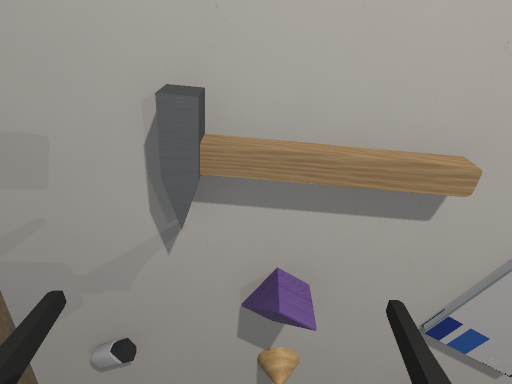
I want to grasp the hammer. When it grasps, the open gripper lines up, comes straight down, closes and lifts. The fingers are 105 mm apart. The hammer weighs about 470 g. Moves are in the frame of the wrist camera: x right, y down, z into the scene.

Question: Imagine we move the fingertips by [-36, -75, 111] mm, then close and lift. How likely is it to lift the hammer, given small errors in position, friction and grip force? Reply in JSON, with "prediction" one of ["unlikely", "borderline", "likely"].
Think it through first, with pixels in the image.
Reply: Open fingertips: [109, 131] and [265, 135]
Their height above the table: 16 mm
Way in: clear.
The fingers overlap it by 10 mm from their tips.
Width at the pads: 26 mm
Once gripped, the pads press on it about 5° from head-on.
Weight: about 470 g
Center of mass: [201, 151], 18 mm horizontally from the middle of where it's gripped
The pads can hold that.
Answer: {"prediction": "likely"}

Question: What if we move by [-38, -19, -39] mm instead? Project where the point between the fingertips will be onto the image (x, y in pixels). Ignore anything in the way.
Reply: [20, 270]

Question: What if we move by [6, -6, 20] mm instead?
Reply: [246, 268]

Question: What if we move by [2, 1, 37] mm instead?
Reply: [238, 274]
